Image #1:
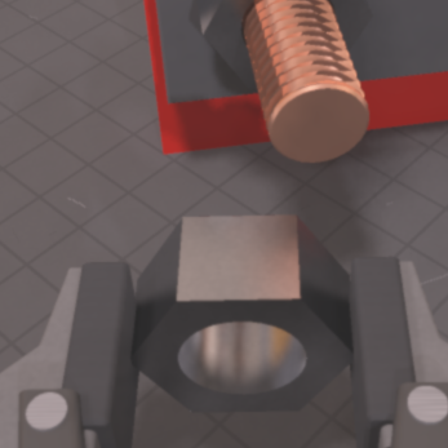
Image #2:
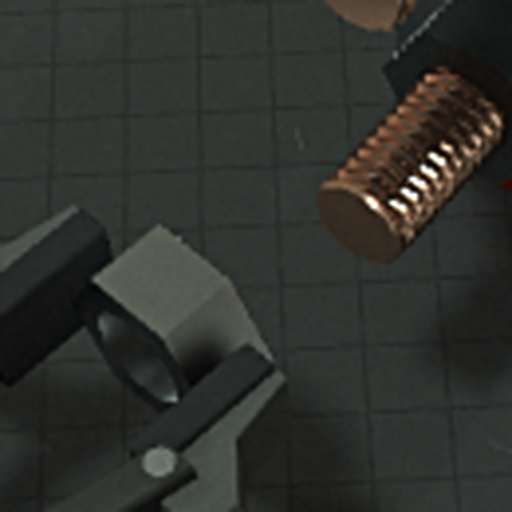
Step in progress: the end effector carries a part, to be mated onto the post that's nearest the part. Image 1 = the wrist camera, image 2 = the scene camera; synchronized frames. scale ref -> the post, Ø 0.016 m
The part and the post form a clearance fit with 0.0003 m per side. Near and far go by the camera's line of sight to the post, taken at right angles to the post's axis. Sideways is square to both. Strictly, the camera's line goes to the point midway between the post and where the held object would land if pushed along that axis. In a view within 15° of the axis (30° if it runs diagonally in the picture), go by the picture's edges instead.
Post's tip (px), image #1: (319, 126)
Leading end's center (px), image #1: (243, 275)
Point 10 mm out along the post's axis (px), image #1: (333, 171)
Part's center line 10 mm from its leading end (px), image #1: (242, 336)
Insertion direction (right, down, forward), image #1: [-0.15, -0.63, 0.76]
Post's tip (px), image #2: (356, 225)
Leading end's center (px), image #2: (204, 301)
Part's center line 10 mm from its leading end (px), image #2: (155, 342)
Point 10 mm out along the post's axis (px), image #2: (316, 269)
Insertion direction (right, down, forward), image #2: [0.59, -0.67, 0.45]
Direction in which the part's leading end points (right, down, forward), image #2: [0.70, -0.62, 0.35]
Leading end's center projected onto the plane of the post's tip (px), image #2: (280, 220)
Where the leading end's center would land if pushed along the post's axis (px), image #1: (227, 183)
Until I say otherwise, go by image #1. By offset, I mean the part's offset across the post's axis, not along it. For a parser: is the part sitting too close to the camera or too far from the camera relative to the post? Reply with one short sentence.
It is too far from the camera.
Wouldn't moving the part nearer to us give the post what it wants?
Yes
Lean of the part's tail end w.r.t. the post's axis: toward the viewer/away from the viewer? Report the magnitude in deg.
Away, 1 degree
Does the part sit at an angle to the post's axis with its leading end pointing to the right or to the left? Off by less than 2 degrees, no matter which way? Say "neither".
Right
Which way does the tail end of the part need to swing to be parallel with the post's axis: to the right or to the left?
Right
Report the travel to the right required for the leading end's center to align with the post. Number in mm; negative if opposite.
15.7
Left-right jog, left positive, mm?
-15.7 mm
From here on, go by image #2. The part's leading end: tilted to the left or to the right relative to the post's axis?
Right
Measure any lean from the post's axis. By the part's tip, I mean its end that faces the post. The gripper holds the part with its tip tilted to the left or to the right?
The tip is tilted to the right.
